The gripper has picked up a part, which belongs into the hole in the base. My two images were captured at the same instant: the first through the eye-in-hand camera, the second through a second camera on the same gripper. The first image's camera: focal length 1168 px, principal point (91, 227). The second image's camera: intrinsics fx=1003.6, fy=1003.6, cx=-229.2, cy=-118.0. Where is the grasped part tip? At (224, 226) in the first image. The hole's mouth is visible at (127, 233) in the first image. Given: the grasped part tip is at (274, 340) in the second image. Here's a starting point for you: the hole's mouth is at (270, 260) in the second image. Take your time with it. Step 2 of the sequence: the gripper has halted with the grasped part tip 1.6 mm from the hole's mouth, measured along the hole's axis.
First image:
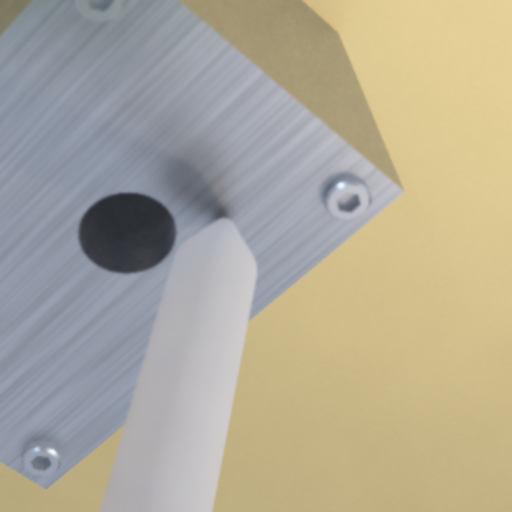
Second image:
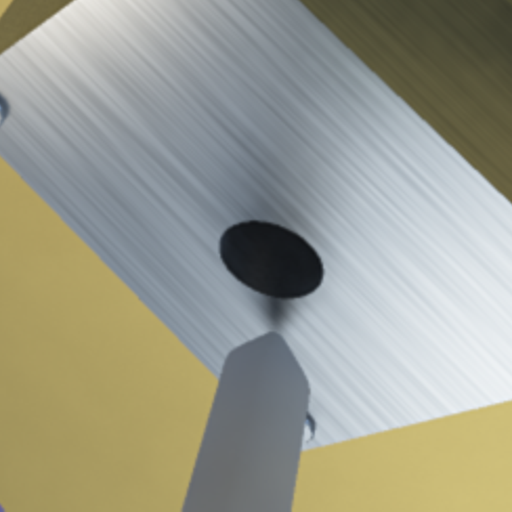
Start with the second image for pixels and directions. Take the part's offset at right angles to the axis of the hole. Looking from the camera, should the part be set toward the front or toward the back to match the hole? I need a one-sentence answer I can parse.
It should be set toward the front.

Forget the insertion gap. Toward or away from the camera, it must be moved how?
Toward the camera

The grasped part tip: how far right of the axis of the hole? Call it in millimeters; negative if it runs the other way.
3

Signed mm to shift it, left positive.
3 mm

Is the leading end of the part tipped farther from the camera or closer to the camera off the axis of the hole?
Farther

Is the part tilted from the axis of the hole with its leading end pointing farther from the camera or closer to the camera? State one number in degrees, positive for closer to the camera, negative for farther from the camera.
-13
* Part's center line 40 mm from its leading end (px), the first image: (175, 430)
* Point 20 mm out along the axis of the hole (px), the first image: (131, 325)
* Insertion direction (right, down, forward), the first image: [0.00, -0.56, 0.83]
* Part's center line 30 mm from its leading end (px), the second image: (243, 481)
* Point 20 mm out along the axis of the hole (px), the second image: (244, 367)
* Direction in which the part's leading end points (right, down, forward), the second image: [0.54, -0.19, 0.82]
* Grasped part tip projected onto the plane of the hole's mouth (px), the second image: (276, 331)
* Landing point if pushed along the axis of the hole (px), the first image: (223, 220)

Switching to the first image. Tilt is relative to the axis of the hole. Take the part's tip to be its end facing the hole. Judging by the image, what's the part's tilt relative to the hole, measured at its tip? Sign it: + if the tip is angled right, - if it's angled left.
13°
